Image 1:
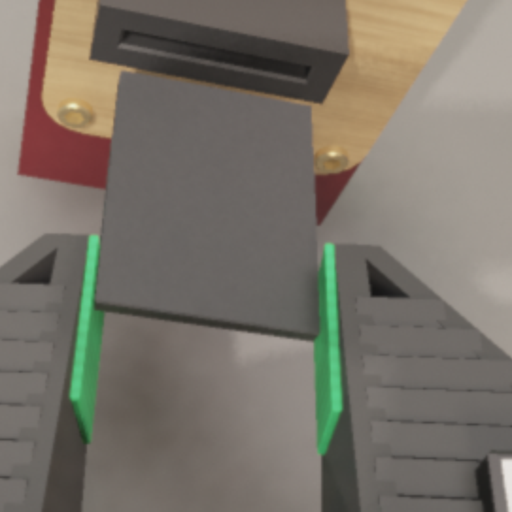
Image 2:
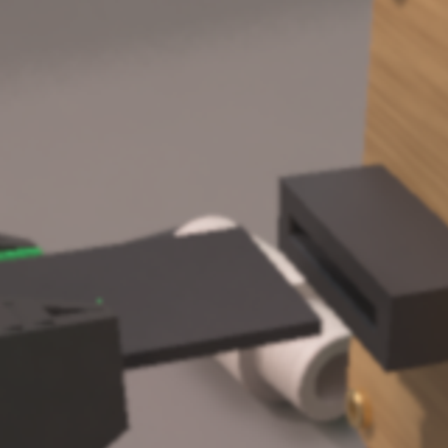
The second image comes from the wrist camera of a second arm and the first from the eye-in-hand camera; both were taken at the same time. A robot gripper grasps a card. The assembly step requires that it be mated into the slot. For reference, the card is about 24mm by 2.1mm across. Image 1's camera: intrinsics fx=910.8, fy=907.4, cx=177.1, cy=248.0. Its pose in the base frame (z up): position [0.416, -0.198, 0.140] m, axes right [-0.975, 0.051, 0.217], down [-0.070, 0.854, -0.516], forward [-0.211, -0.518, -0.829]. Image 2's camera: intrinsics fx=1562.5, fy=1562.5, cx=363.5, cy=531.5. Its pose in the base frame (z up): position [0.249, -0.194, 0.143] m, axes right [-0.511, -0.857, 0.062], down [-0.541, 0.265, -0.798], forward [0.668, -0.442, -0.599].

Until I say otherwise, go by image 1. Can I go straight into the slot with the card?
Yes. It's lined up and straight, so push it straight in.

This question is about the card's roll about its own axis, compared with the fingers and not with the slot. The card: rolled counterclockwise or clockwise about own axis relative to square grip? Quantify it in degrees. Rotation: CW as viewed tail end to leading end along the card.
13° clockwise
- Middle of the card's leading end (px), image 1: (215,92)
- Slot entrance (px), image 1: (217,57)
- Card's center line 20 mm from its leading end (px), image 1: (210,227)
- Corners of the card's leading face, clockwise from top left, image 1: (120,68), (311,104), (305,115), (117,80)
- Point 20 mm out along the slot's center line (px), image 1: (212,184)
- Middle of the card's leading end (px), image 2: (281,278)
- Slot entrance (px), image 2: (330,270)
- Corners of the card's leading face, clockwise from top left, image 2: (243,224), (324,319), (323,336), (243,241)
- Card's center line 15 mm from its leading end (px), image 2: (156,298)
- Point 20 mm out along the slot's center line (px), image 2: (165,297)
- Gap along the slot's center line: 6 mm
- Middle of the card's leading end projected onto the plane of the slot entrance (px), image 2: (329,270)
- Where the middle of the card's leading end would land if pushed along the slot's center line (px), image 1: (216,57)
